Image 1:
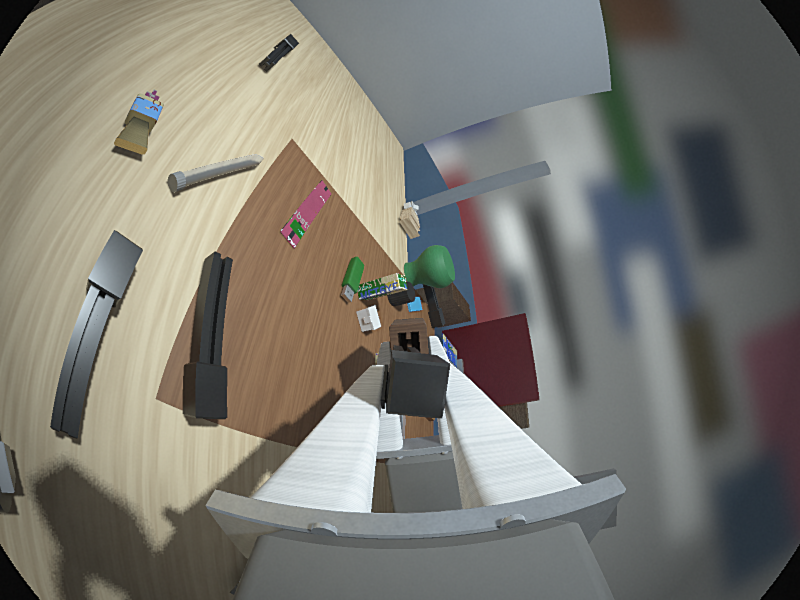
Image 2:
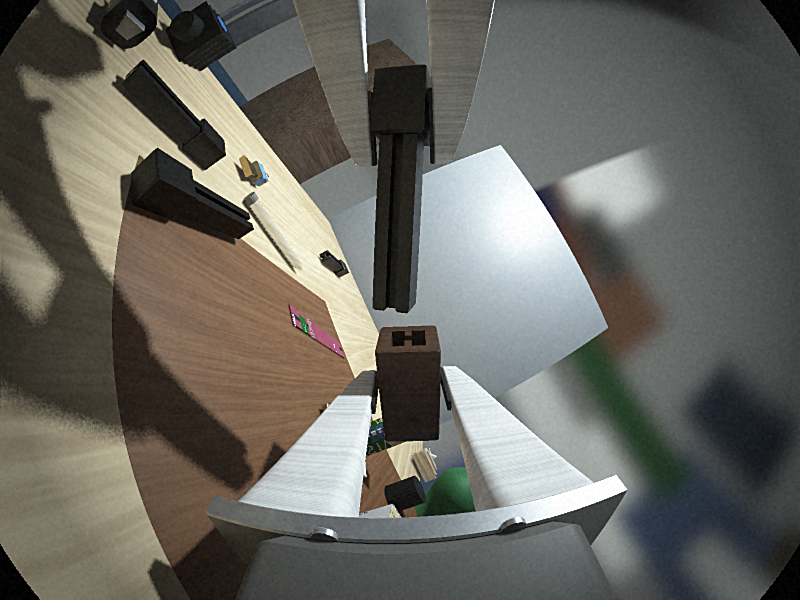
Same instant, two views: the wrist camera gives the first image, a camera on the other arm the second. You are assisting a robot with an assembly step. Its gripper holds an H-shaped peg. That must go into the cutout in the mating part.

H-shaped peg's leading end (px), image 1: [402, 356]
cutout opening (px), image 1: [409, 342]
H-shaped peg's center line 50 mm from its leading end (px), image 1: [408, 369]
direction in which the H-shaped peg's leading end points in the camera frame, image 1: [-0.05, 0.08, 1.00]
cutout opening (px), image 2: [408, 337]
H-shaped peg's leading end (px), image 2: [395, 307]
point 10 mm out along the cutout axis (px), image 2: [406, 315]
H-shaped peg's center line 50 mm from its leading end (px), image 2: [401, 174]
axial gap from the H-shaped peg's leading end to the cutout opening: 16.1 mm
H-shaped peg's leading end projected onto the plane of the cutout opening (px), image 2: [397, 345]
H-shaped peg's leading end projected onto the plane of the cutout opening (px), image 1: [403, 352]
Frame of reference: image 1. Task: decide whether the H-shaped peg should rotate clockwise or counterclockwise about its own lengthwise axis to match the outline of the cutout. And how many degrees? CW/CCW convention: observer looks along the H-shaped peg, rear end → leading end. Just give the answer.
counterclockwise, 12°
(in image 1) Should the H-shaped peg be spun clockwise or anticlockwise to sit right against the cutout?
anticlockwise
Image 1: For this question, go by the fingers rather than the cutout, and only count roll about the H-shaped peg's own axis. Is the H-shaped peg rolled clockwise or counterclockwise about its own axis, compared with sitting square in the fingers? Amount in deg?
clockwise, 9°
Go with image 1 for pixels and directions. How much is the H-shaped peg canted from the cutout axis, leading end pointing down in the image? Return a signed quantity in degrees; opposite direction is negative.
+5
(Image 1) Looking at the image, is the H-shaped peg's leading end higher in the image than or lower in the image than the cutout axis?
lower
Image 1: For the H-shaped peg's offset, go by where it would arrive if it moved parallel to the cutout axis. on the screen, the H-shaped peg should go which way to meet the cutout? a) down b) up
b
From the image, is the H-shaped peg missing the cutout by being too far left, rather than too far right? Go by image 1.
Yes
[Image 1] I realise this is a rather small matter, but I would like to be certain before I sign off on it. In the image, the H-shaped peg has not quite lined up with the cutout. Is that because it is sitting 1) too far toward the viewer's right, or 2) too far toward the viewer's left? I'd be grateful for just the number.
2
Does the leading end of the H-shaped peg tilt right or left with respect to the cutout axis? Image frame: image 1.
left
